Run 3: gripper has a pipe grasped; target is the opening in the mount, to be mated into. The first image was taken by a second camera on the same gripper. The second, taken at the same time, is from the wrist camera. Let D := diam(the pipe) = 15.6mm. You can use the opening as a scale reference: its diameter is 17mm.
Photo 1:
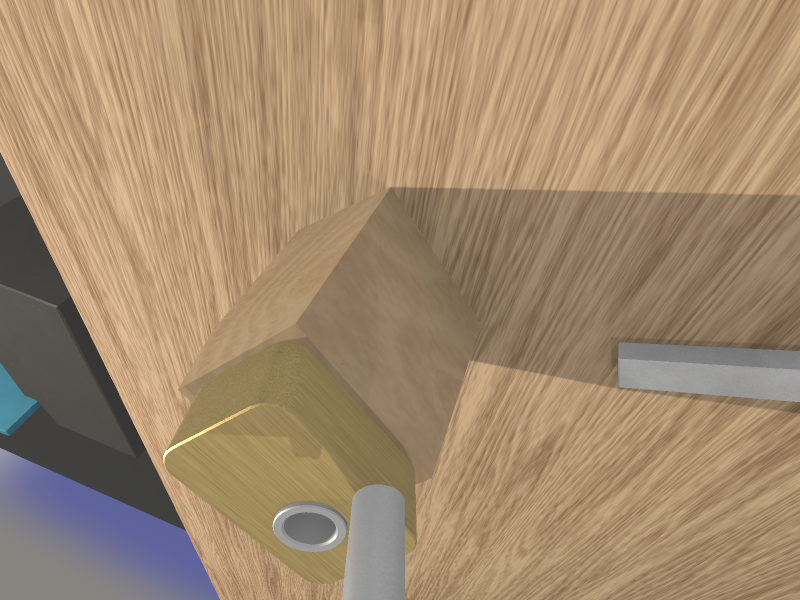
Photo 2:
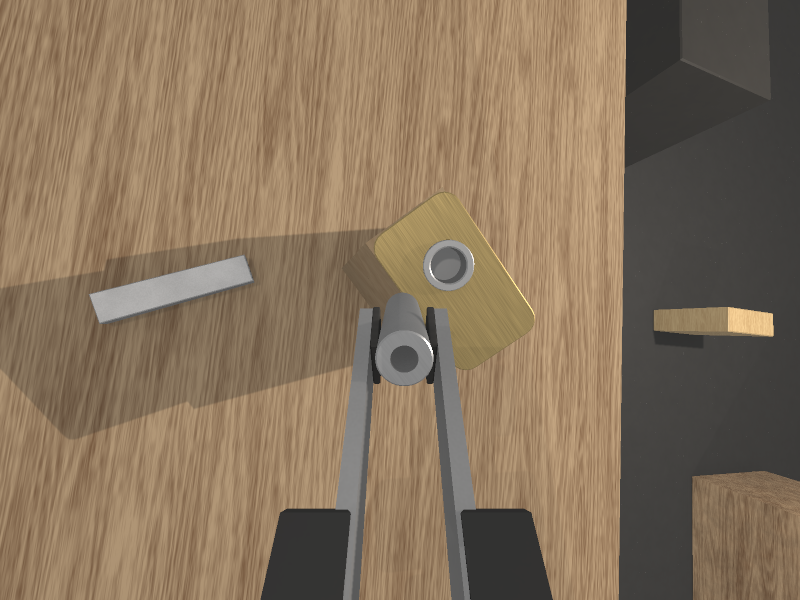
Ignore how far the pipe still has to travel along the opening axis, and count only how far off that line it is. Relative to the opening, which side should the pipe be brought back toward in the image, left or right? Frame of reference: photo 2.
Right
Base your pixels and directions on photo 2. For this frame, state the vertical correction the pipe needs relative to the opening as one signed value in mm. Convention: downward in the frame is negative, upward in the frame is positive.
+20.0 mm
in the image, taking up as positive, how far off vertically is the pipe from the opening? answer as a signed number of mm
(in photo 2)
-20.0 mm
